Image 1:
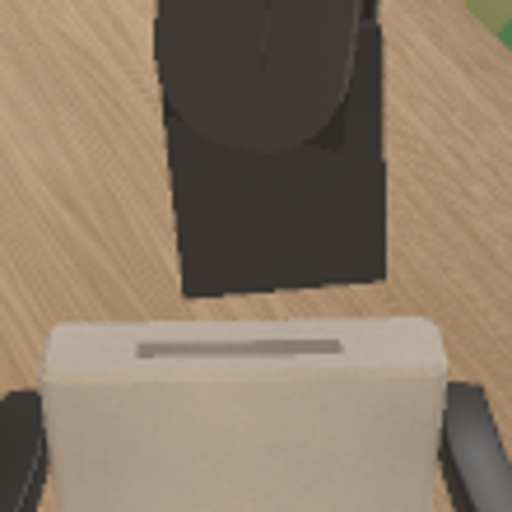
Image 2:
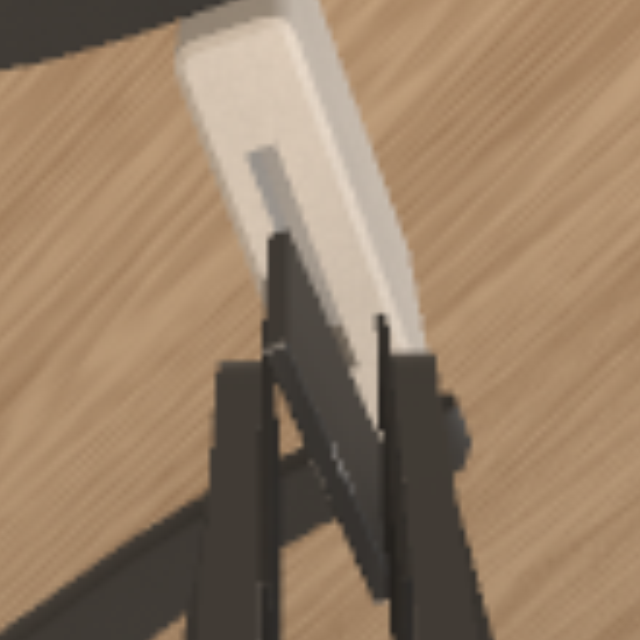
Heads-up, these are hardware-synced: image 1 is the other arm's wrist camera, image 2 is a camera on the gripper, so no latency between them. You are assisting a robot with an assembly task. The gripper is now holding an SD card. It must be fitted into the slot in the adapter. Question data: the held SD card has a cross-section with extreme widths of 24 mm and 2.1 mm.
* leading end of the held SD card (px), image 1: (284, 287)
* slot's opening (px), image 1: (239, 348)
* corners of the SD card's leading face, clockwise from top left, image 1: (182, 291), (382, 273), (385, 282), (183, 301)
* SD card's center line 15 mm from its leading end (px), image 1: (277, 174)
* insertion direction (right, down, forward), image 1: [0.04, 0.86, 0.50]
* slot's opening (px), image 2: (302, 262)
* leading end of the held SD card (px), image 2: (326, 343)
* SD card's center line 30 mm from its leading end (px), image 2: (331, 466)
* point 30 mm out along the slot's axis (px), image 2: (308, 384)
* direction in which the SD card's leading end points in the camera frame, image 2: [-0.06, -0.18, 0.98]
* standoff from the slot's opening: 8.6 mm
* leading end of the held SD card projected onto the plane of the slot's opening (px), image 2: (324, 309)
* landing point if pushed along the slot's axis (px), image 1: (283, 346)
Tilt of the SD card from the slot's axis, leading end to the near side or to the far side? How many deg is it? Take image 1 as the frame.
0 deg
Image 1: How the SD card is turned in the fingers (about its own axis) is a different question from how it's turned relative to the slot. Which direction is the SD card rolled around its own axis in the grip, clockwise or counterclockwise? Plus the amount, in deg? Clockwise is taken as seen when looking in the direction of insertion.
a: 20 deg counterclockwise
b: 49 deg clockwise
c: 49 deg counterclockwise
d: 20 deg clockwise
a
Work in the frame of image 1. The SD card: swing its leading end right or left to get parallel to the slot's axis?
left
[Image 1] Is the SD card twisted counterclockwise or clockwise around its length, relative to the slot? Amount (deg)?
counterclockwise, 3 deg
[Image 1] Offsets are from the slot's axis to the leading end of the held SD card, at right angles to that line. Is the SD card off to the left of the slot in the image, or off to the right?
It's off to the right.
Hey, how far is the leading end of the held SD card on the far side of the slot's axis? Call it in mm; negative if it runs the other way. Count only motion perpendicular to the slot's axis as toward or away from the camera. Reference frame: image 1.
0.4
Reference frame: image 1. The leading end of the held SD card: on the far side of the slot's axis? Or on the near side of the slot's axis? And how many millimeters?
far side, 0.4 mm
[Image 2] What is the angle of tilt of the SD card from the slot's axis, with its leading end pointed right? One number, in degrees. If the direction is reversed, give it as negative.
1
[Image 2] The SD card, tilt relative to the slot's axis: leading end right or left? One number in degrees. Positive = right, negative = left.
1
